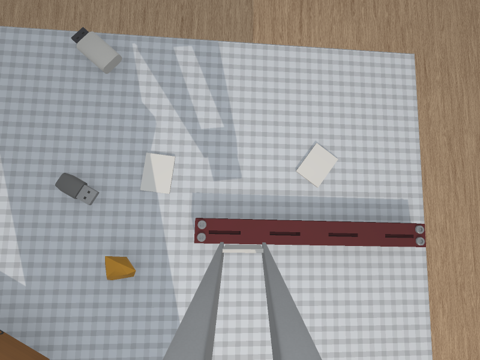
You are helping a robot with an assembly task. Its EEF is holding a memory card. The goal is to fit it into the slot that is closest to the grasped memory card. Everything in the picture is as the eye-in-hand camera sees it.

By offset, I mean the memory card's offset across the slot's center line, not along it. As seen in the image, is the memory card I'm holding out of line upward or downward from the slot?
downward

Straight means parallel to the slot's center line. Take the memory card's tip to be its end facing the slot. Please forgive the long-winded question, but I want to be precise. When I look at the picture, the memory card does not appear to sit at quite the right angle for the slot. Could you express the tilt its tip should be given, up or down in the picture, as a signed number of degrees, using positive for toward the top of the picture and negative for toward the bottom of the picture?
+2°

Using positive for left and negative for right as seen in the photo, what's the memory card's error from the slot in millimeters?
-12.0 mm

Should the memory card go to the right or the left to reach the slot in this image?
The left

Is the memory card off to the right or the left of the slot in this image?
The right

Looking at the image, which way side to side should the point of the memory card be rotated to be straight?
Left
